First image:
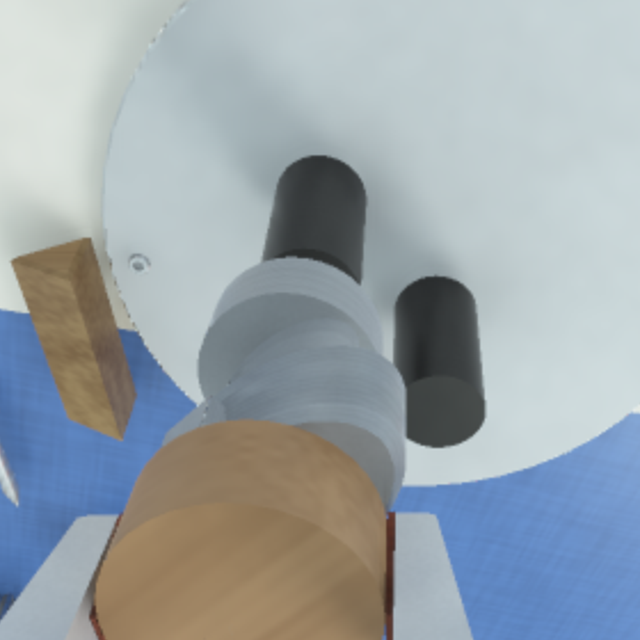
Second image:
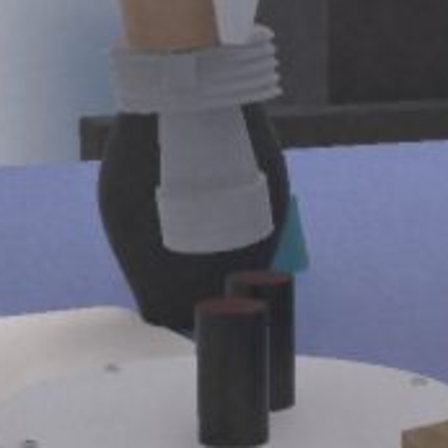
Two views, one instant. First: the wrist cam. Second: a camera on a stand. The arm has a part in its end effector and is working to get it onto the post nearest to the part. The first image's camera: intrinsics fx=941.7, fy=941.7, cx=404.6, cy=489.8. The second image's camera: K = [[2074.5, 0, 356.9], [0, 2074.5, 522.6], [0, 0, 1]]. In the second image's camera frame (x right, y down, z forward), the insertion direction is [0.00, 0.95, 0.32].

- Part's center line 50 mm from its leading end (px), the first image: [265, 500]
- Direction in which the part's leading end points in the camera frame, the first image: [0.00, -0.58, 0.81]
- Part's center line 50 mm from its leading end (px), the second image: [191, 59]
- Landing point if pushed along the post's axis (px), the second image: [219, 307]
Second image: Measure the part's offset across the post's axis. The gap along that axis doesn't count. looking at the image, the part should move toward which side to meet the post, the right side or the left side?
the right side
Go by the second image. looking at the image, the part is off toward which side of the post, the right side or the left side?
the left side
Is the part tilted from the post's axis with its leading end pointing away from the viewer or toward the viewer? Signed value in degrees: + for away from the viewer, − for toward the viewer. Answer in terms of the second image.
5
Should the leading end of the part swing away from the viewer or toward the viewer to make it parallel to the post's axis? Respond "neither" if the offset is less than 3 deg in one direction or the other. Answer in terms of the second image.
Toward
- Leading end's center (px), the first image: [298, 338]
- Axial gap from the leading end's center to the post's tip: 20.6 mm
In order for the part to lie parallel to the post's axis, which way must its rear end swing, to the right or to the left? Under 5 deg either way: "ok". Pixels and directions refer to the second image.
Right
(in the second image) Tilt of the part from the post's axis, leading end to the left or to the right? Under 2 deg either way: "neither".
Right
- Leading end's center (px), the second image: [218, 236]
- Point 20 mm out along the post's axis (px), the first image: [300, 354]
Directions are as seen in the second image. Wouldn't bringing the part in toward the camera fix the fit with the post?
No
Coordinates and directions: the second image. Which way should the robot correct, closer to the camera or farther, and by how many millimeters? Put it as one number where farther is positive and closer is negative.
+2.6 mm
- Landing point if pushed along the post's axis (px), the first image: [306, 276]
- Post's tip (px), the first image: [308, 294]
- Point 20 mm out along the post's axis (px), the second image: [230, 236]
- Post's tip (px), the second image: [231, 305]
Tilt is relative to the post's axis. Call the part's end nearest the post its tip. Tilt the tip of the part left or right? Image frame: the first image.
Left
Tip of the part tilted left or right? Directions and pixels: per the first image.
Right
